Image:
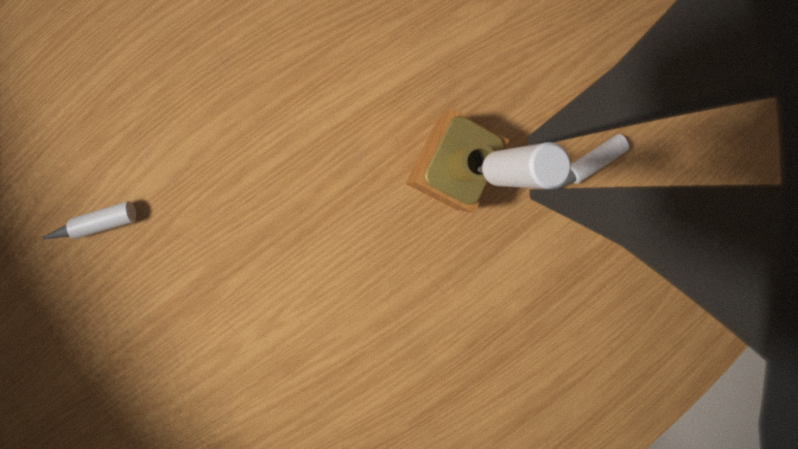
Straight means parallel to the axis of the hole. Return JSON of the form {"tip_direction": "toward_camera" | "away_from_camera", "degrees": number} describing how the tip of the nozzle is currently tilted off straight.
{"tip_direction": "away_from_camera", "degrees": 2}
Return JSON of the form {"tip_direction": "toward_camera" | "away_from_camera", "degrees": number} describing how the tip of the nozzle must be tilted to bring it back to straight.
{"tip_direction": "toward_camera", "degrees": 2}
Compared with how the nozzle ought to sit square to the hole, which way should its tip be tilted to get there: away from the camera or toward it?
Toward it
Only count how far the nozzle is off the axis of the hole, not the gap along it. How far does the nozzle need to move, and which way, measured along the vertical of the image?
4 mm toward the top
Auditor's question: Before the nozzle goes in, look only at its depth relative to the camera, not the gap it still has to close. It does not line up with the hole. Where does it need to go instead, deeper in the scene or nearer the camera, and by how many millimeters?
Deeper in the scene, 3 mm
